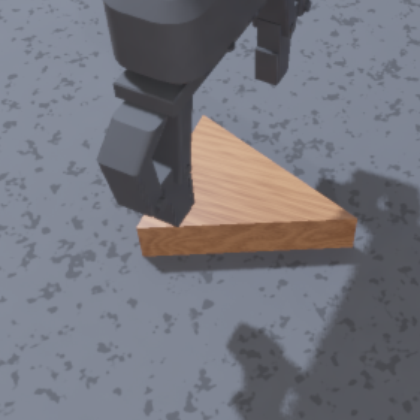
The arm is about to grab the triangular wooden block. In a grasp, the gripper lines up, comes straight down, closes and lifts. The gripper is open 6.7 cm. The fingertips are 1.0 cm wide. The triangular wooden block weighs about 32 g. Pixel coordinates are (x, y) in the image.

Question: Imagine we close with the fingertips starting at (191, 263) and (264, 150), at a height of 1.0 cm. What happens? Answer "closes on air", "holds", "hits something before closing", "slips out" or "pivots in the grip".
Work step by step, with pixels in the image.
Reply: Way in: clear.
The fingers overlap it by 0.9 cm from their tips.
Width at the pads: 4.8 cm
Once gripped, the pads press on it about 25° from head-on.
Weight: about 32 g
Center of mass: (232, 198), 0.1 cm horizontally from the middle of where it's gripped
The pads can hold that.
Answer: holds
